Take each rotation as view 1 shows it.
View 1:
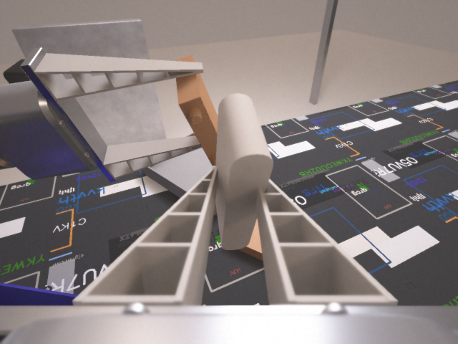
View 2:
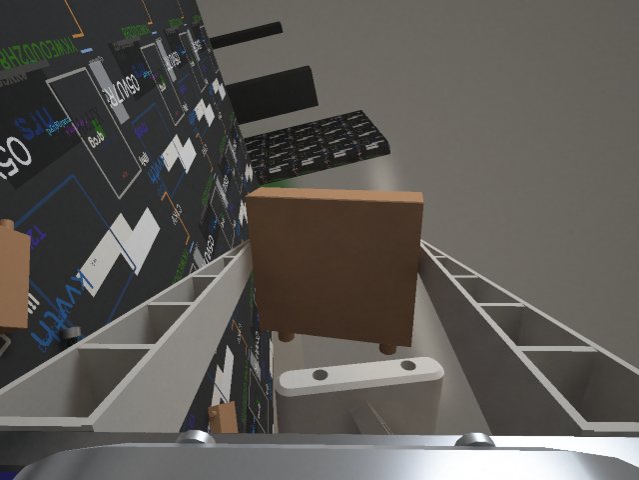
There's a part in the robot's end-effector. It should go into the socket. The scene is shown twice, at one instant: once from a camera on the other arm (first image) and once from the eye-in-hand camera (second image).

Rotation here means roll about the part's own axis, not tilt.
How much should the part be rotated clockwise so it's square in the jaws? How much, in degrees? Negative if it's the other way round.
11.3
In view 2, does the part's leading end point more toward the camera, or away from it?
Away
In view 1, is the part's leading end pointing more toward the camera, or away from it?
Toward
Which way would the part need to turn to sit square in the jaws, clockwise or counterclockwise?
Clockwise
